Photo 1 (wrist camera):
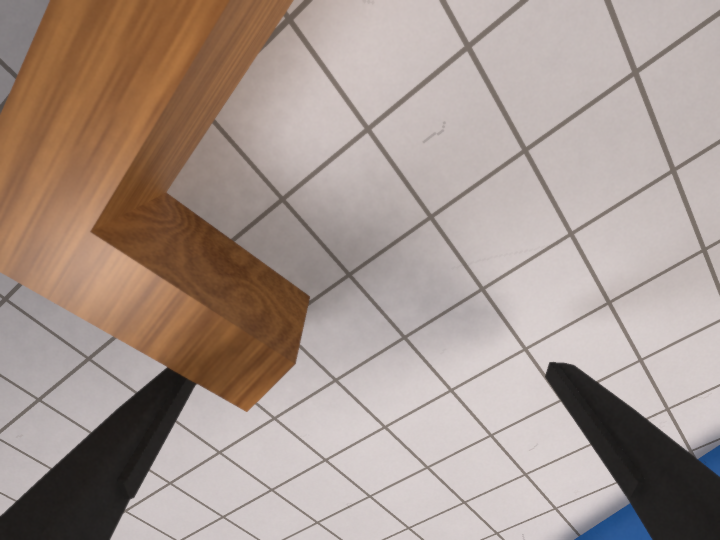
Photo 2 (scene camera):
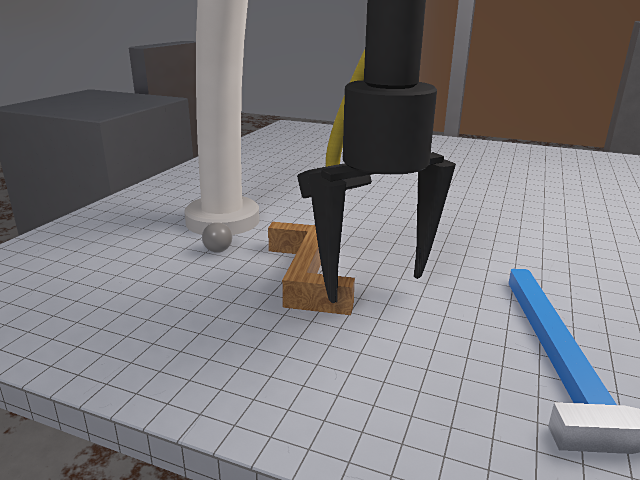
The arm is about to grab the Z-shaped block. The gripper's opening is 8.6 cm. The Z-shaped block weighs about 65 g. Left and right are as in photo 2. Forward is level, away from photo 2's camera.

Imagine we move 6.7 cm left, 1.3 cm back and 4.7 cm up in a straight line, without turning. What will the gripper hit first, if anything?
Nothing
